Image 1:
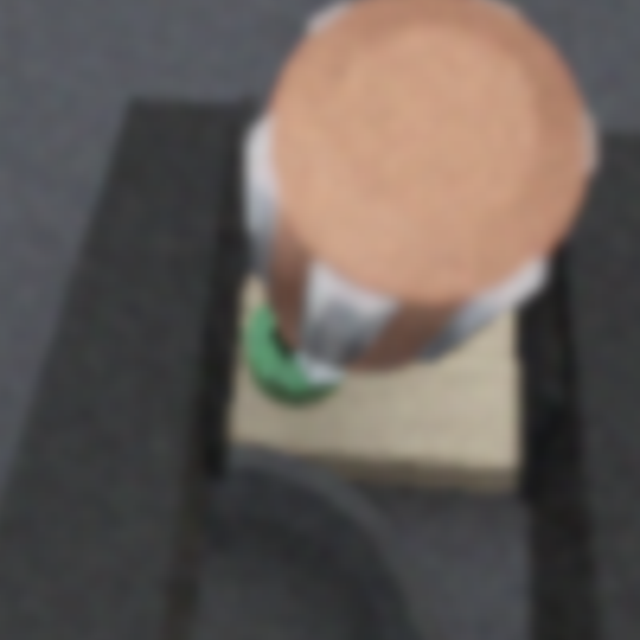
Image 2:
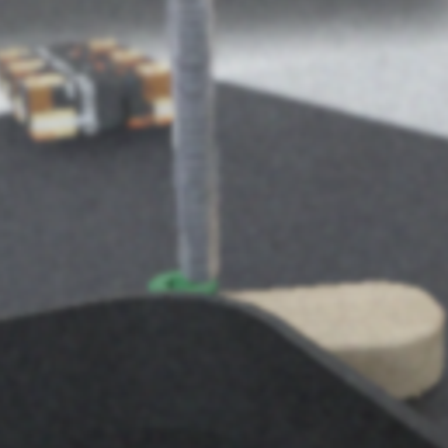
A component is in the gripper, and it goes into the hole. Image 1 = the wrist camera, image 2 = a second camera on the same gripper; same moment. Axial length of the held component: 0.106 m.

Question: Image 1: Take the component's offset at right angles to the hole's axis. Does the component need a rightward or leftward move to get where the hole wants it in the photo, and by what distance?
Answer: Leftward, 3 mm
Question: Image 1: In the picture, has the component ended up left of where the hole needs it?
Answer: No
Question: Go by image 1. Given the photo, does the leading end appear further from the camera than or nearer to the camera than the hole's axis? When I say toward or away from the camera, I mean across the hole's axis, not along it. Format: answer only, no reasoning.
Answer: Nearer
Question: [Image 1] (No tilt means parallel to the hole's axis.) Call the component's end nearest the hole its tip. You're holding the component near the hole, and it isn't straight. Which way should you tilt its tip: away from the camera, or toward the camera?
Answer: toward
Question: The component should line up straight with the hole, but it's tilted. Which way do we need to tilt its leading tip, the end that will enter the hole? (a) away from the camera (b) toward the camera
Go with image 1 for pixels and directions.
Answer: b
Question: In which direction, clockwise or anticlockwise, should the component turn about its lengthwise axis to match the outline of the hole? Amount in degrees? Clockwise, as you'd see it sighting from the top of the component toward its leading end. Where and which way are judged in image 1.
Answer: Hard to tell from this view: somewhere between 24° clockwise and 4° anticlockwise. I'd look again from closer, or from another side.
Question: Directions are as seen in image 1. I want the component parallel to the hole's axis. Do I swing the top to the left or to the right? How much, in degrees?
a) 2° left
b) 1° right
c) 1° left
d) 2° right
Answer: a
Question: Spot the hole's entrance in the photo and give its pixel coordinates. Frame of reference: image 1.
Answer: (298, 335)
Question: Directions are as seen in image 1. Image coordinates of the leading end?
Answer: (324, 355)
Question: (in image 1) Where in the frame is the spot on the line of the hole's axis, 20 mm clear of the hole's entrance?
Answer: (302, 270)
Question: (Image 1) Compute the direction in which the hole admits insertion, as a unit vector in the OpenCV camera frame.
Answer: [-0.03, 0.44, 0.90]
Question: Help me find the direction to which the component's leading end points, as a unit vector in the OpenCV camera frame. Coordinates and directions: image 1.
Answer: [-0.05, 0.23, 0.97]
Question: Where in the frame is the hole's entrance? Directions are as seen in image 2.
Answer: (182, 282)
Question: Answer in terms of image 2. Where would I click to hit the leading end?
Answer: (199, 274)
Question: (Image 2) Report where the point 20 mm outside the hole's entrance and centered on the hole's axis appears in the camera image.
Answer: (174, 169)
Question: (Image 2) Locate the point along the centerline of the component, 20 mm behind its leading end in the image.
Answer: (196, 168)
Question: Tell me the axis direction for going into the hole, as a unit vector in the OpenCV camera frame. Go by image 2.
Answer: [0.07, 0.99, 0.16]
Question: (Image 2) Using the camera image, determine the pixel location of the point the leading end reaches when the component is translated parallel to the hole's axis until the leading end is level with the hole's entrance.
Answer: (200, 288)
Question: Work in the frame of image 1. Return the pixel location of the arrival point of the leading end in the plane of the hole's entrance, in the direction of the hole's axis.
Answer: (323, 362)
